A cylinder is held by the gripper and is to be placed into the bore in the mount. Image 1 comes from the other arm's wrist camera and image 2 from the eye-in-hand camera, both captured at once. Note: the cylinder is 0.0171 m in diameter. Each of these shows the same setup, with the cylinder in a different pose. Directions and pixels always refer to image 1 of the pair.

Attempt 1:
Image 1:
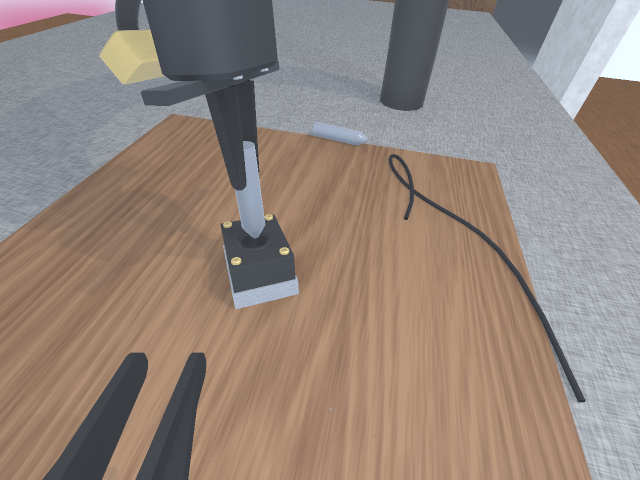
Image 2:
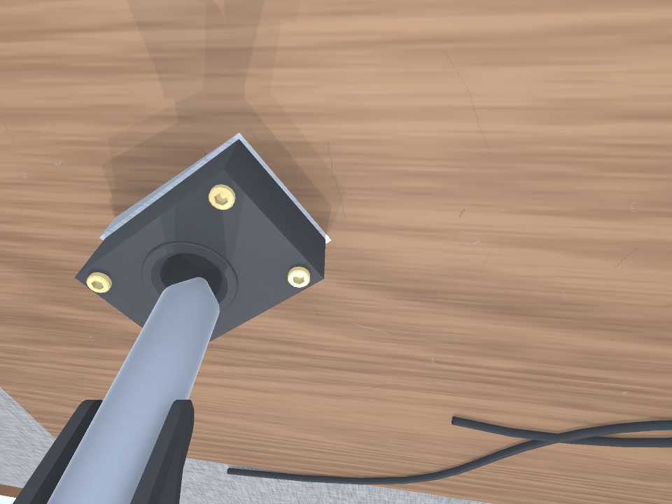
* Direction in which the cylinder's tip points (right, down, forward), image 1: [0.02, 0.82, 0.57]

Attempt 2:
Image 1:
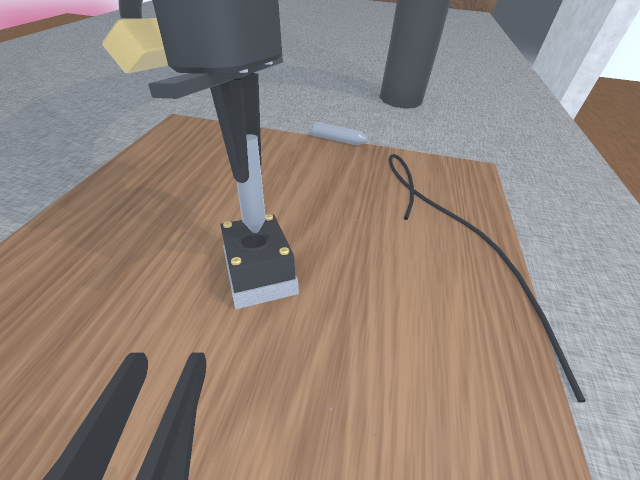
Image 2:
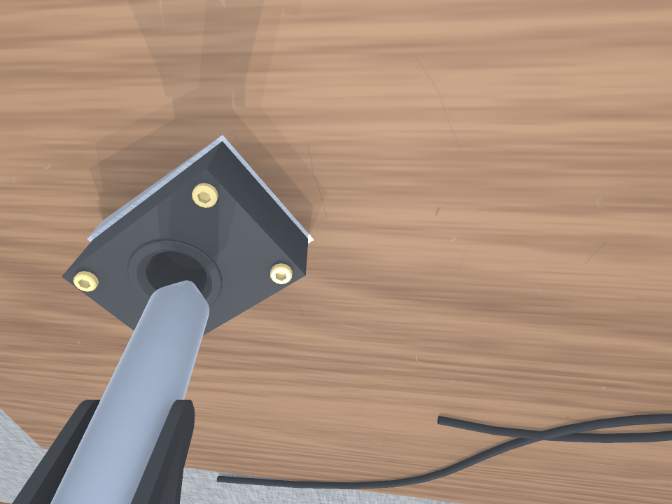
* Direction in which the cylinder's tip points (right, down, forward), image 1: [0.01, 0.85, 0.52]

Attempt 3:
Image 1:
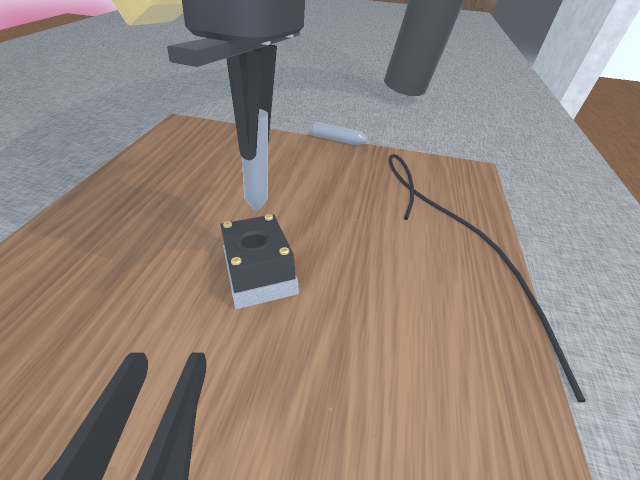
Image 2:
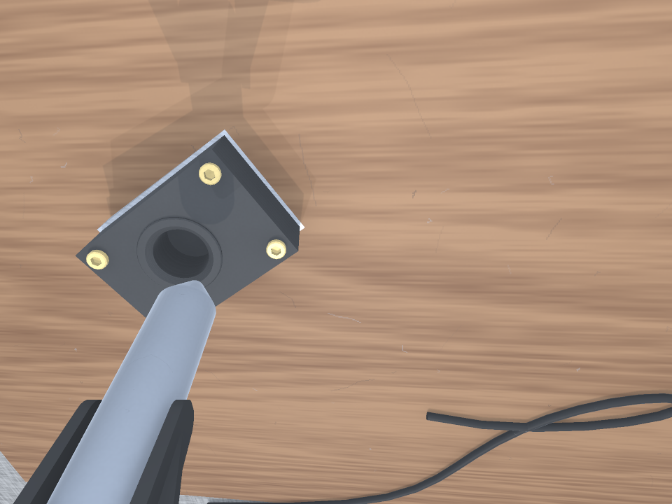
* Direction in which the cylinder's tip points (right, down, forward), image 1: [-0.09, 0.78, 0.61]

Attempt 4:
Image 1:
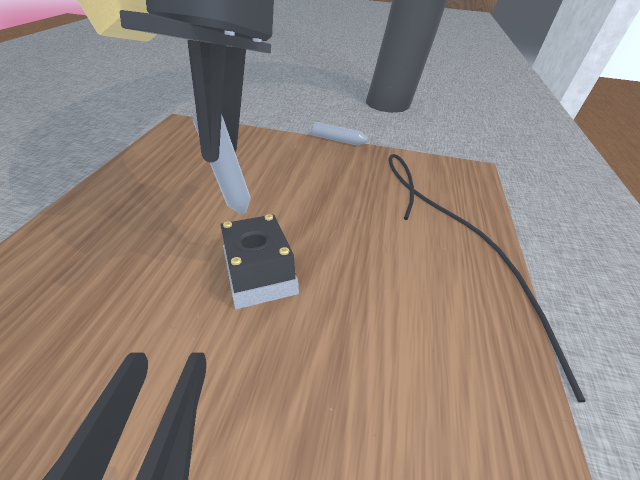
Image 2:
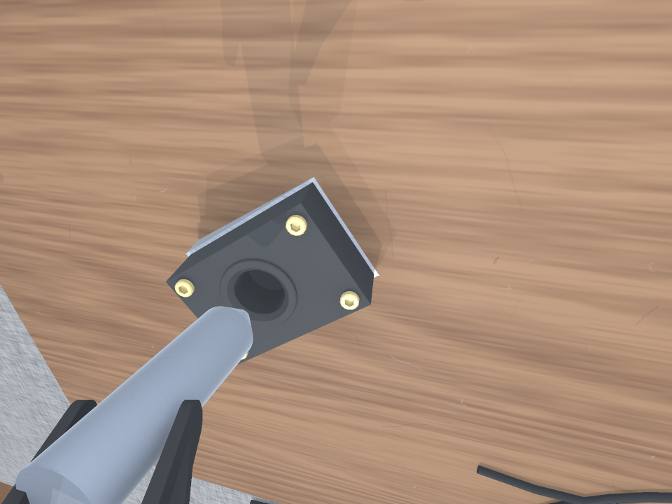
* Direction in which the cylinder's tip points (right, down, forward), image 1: [0.16, 0.76, 0.63]
